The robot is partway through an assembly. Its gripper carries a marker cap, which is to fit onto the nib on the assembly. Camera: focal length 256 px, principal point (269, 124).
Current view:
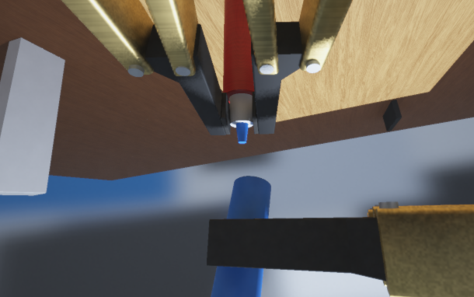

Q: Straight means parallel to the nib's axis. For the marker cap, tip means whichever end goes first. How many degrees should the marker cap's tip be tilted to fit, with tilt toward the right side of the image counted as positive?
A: -9.4°

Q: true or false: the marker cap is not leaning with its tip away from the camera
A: false

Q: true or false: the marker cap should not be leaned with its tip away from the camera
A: true

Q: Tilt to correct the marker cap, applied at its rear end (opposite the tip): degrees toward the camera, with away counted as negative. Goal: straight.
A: -21.4°

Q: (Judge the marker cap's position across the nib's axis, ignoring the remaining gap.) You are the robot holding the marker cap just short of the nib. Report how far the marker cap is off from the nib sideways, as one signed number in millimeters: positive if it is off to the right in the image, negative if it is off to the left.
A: +4.7 mm

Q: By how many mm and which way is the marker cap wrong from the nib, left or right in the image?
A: 4.7 mm right
